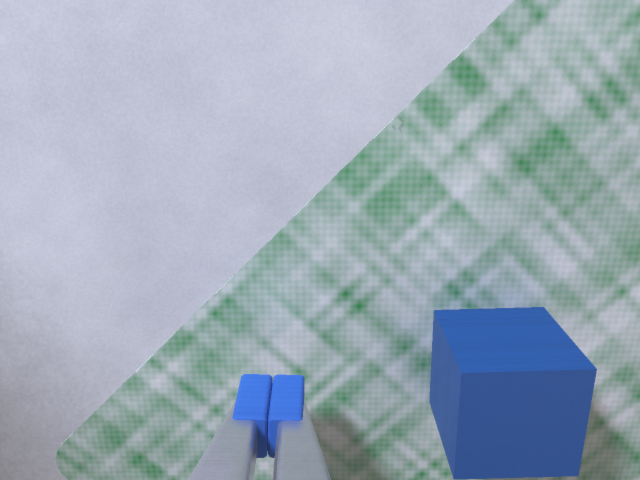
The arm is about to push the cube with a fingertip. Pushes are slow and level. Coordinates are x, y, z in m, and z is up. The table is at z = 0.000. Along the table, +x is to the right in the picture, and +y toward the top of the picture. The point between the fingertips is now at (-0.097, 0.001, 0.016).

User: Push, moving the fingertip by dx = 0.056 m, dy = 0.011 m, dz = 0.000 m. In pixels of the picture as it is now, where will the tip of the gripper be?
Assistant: (469, 359)

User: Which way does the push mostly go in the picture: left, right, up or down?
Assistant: right

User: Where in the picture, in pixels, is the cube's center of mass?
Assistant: (501, 387)

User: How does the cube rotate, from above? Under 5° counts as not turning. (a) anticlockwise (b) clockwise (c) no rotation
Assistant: b

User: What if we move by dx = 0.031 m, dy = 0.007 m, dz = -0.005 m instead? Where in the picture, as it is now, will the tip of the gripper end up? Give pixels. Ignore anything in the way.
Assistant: (379, 362)

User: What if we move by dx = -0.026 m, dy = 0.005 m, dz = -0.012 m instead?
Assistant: (188, 357)

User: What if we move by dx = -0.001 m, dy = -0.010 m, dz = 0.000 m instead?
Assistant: (270, 421)

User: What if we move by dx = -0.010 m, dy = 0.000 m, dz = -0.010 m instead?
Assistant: (242, 372)

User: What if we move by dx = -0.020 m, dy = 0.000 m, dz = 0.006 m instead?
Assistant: (197, 406)
